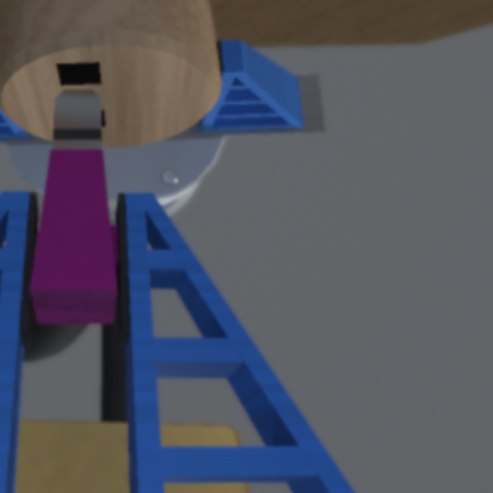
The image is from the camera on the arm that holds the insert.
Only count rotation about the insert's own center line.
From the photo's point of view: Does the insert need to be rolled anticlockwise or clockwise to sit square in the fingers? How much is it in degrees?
1° clockwise

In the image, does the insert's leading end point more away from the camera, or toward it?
Away

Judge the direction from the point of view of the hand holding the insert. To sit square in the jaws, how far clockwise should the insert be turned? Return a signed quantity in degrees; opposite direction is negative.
1
